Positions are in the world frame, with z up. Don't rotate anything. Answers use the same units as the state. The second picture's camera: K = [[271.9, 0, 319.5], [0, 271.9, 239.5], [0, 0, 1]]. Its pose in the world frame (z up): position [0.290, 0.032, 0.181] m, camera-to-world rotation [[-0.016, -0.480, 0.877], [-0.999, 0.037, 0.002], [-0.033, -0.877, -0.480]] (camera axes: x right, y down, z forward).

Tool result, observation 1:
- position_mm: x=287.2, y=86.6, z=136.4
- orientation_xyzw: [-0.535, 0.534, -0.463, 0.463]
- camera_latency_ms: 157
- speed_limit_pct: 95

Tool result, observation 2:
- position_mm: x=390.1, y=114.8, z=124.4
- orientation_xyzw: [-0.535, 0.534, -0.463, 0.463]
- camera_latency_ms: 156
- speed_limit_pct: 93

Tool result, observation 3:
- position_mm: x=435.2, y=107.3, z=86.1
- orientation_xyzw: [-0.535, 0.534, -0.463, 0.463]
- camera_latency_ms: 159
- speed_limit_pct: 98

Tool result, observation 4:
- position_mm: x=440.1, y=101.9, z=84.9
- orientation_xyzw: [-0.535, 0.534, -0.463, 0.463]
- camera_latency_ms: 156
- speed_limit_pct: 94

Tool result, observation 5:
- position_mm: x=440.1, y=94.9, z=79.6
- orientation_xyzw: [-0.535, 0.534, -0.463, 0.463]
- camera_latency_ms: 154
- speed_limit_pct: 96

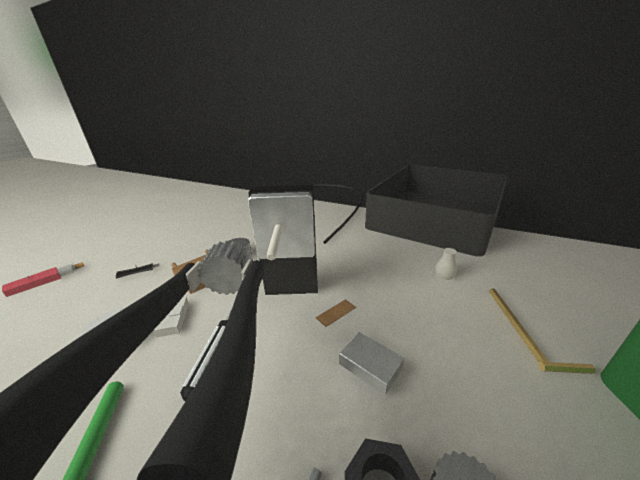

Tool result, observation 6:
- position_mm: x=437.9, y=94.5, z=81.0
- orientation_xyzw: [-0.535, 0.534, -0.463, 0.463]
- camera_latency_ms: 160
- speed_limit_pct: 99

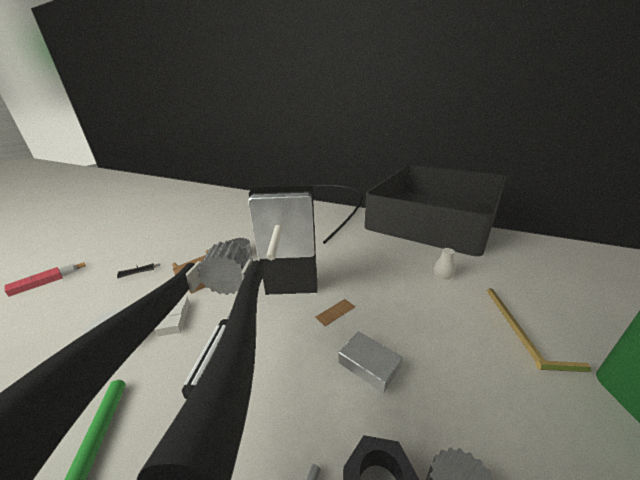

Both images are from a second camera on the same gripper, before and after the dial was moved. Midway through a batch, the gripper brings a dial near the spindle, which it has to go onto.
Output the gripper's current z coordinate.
81.0 mm
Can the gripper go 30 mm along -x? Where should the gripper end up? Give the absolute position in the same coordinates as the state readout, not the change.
x=407.9, y=94.5, z=81.0
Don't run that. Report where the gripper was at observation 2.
x=390.1, y=114.8, z=124.4
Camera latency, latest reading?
160 ms
